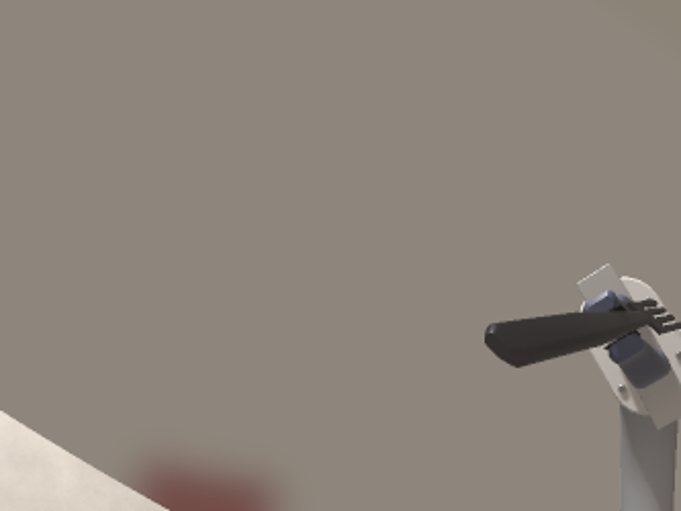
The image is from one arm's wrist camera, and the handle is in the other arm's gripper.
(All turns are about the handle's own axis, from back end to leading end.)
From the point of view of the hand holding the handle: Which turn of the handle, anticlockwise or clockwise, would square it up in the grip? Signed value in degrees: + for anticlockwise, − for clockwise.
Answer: 19
